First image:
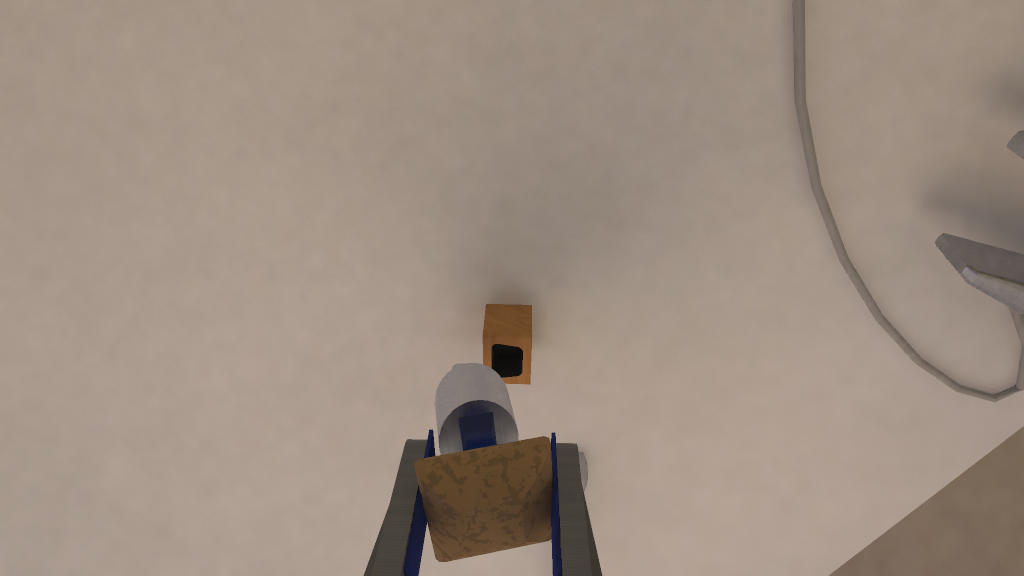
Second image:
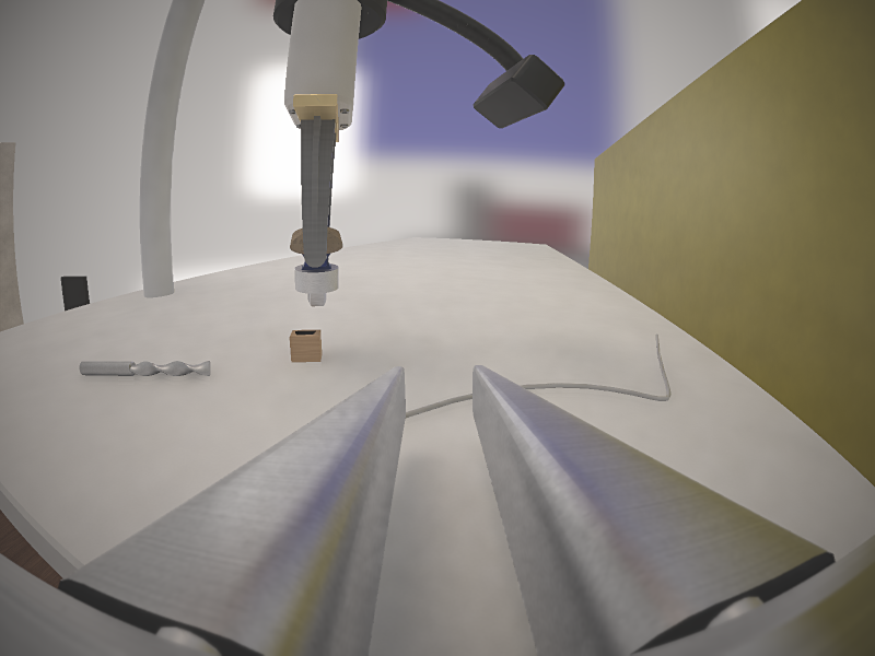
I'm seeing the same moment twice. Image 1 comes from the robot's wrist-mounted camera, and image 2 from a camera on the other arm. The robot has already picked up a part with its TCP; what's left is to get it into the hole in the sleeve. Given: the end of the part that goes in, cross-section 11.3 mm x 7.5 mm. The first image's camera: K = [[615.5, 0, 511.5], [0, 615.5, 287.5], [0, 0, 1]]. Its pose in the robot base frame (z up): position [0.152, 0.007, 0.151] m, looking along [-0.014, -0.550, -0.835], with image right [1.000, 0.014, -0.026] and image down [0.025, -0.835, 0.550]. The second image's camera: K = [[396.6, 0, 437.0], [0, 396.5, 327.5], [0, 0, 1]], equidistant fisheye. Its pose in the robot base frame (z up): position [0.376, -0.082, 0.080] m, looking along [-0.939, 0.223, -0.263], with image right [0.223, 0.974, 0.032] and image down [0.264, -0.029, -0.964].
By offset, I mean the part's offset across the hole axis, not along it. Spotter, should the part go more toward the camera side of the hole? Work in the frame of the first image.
No
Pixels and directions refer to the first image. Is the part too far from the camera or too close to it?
Too close to the camera, by 6.5 mm.
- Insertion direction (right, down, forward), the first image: [0.03, -0.55, 0.83]
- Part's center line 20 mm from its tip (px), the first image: (477, 432)
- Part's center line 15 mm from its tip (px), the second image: (316, 280)
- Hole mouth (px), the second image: (305, 332)
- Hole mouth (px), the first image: (507, 361)
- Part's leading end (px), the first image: (467, 376)
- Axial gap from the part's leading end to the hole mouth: 14.9 mm
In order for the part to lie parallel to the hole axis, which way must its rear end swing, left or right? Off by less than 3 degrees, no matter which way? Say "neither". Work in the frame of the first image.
Left
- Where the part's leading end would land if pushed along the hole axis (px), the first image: (472, 340)
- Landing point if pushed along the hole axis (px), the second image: (318, 327)
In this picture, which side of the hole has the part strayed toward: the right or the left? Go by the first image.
It has strayed toward the left.
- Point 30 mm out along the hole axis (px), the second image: (303, 282)
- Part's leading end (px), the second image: (317, 304)
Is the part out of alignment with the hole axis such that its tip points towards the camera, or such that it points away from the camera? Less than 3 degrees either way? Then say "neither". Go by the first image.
neither
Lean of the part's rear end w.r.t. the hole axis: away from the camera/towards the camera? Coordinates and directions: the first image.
Towards
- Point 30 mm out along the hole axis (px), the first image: (503, 441)
